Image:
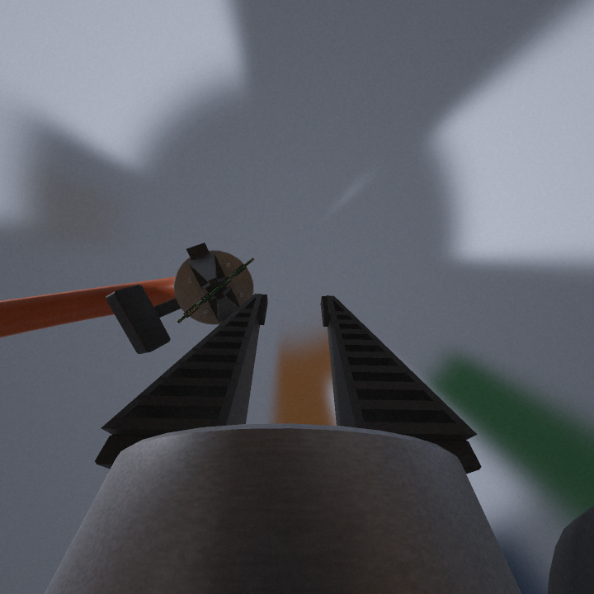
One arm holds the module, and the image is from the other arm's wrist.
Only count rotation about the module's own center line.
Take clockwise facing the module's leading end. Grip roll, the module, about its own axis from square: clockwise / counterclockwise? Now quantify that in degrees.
17.5 degrees counterclockwise

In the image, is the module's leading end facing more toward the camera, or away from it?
toward

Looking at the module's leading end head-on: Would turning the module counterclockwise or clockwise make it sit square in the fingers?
clockwise
